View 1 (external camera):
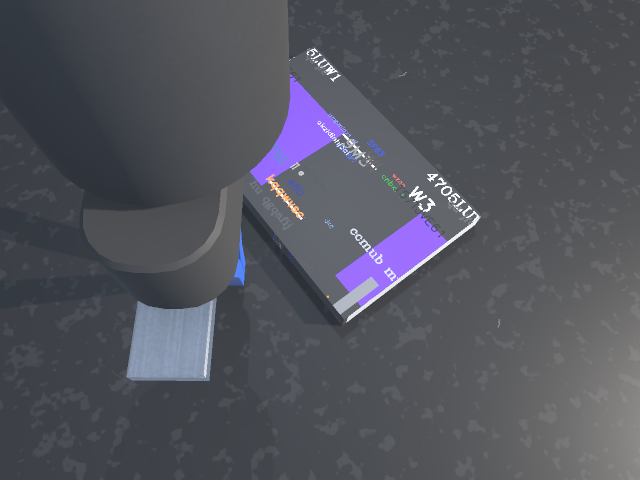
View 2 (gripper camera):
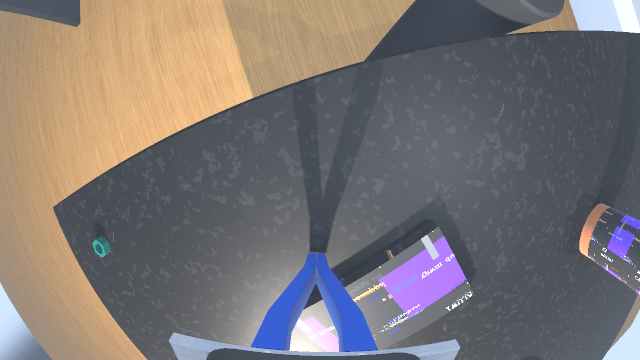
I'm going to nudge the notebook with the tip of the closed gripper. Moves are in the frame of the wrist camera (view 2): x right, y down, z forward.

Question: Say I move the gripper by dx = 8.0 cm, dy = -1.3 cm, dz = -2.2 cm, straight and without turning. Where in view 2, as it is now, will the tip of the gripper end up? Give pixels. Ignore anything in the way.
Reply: (446, 246)

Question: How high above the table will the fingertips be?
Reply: 2.5 cm

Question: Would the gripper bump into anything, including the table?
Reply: No.
